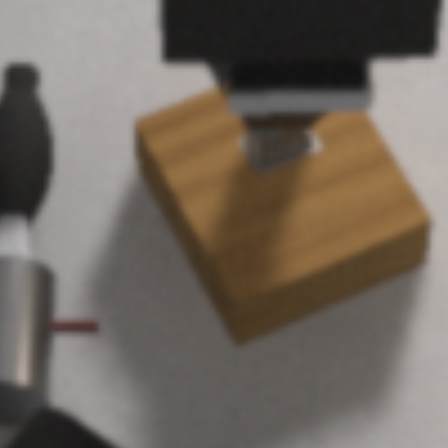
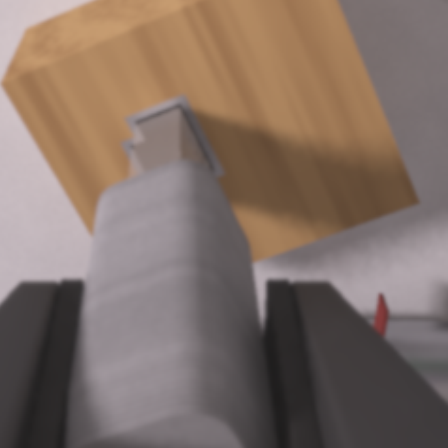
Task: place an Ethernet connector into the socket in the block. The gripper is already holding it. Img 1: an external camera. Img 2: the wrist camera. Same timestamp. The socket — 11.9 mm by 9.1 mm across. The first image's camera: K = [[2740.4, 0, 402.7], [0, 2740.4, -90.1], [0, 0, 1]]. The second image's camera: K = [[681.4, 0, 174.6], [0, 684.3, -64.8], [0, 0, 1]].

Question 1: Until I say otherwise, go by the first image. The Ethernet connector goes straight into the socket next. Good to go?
Yes. It's lined up and straight, so guide it straight in.
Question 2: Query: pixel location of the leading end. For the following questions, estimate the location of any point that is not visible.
(279, 143)
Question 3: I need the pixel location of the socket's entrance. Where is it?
(279, 144)
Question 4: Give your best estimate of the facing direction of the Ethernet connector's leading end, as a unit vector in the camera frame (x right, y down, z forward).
[-0.05, 0.61, 0.79]
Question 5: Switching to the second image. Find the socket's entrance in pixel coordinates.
(175, 146)
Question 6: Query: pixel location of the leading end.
(175, 147)
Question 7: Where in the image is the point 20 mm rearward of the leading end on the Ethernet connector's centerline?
(175, 258)
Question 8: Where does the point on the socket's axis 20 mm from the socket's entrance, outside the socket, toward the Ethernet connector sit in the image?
(175, 255)
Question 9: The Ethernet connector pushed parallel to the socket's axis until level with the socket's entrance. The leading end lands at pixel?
(175, 147)
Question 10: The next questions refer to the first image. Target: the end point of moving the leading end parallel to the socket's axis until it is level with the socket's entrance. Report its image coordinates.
(279, 143)
